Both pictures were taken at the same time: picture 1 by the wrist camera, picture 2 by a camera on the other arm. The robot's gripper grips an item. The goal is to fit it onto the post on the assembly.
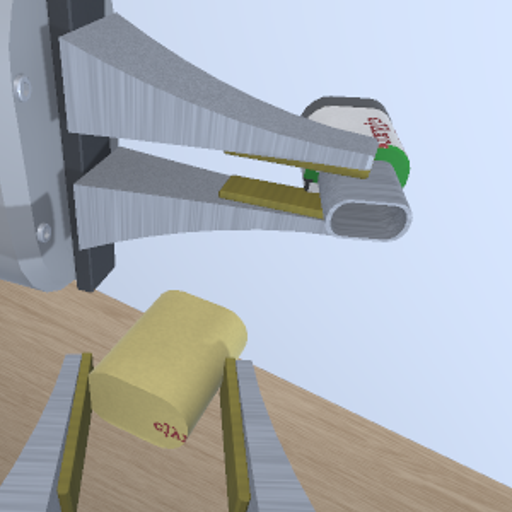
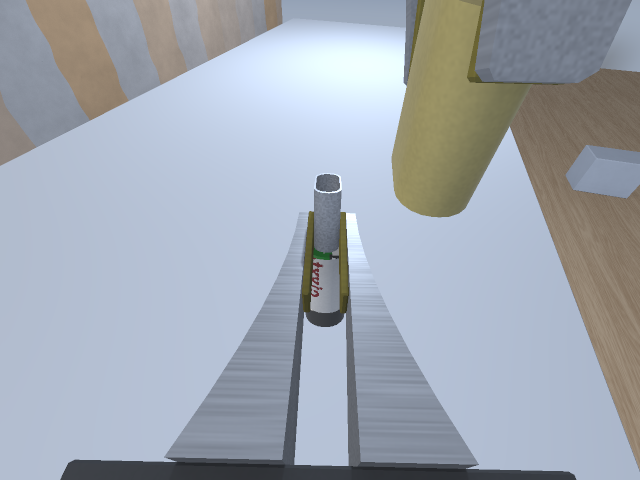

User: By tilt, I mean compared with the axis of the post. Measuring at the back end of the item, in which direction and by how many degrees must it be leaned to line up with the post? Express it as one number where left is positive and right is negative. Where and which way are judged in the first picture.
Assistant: -19°
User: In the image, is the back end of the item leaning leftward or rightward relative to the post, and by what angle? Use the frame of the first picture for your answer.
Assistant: Leftward, 19°
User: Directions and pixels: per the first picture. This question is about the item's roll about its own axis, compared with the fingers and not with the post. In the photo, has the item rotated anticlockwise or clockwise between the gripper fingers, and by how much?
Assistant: It has rotated 4° clockwise between the fingers.
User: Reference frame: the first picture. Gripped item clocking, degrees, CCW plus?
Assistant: -4°
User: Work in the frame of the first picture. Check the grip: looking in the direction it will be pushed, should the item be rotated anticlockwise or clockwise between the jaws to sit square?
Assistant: It should be rotated anticlockwise between the jaws.
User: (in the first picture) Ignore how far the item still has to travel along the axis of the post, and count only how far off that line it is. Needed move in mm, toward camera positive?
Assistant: 12.0 mm
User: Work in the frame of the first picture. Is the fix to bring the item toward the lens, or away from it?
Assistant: Toward the lens, 12.0 mm.
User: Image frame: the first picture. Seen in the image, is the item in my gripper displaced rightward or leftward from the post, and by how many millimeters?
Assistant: Leftward, 36.5 mm
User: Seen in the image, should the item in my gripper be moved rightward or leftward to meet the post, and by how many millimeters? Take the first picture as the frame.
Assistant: Rightward, 36.5 mm
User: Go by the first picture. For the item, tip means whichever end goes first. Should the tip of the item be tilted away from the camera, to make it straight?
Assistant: No
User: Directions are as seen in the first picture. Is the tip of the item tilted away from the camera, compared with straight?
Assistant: Yes
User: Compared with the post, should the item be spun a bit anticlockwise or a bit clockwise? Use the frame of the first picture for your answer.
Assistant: anticlockwise
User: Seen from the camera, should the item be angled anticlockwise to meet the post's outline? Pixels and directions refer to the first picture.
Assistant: Yes
